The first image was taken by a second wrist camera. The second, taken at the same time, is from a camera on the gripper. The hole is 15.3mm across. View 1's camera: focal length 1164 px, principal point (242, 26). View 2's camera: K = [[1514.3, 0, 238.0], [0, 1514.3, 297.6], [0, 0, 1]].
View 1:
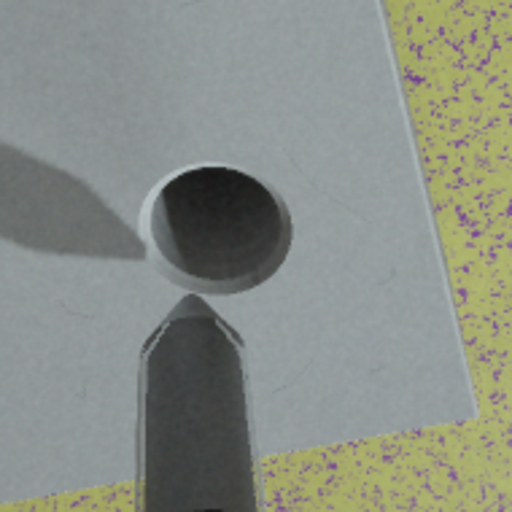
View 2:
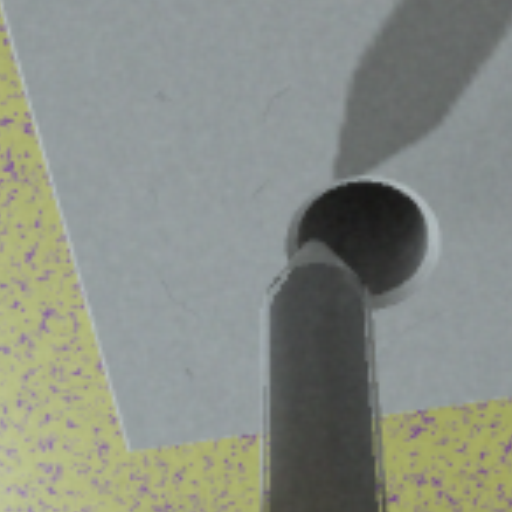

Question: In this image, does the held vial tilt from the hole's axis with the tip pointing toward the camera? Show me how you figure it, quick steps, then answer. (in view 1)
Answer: Tip at (191, 304)
20 mm back along its center line: (196, 425)
If it were straight, that would be at (173, 428)
The difference has a component of 4.7 px toward the camera
At about 8.27 px/mm, that's 4.7 / 8.27 = 0.6 mm
Its rear end leans asin(0.6 / 20) = 2° that way, so its tip points away from the camera
Answer: no
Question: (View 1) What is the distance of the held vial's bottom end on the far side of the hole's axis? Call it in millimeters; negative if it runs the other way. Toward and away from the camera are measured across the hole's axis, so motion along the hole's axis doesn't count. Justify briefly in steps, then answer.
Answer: View 1: tip at (191, 304), hole at (215, 230)
View 2: tip at (314, 250), hole at (363, 245)
Let g be the gap along the axis, d the offset away from view 1's camera, and s the offset to the right in view 1
s ≈ -1.6 mm
In view 1 it looks 8.5 mm out along the axis: 0.53 g + 0.85 d + 0.01 s = 8.5
In view 2 it looks 0.1 mm out along the axis: 0.48 g - 0.27 d + 0.83 s = 0.1
Solving: g = 6.4 mm, d = 6.0 mm
Answer: +6.0
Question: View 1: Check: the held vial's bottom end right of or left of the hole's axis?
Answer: left
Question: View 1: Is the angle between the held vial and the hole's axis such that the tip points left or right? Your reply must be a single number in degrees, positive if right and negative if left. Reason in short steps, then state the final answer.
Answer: Tip at (191, 304)
20 mm back along its center line: (196, 425)
If it were straight, that would be at (173, 428)
The difference has a component of 22.5 px right
At about 10.39 px/mm, that's 22.5 / 10.39 = 2.2 mm
Its rear end leans asin(2.2 / 20) = 6° that way, so its tip points left
Answer: -6
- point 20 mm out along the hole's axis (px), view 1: (201, 338)
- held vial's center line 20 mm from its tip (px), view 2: (318, 365)
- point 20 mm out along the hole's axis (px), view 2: (371, 338)
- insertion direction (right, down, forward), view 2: [0.03, -0.51, 0.86]
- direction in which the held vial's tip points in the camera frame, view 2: [0.02, -0.60, 0.80]
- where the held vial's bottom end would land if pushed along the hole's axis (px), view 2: (314, 223)
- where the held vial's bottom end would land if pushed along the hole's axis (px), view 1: (195, 273)
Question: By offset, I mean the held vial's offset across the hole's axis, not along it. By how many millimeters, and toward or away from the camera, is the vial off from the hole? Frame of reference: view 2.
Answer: 3.2 mm toward the camera.
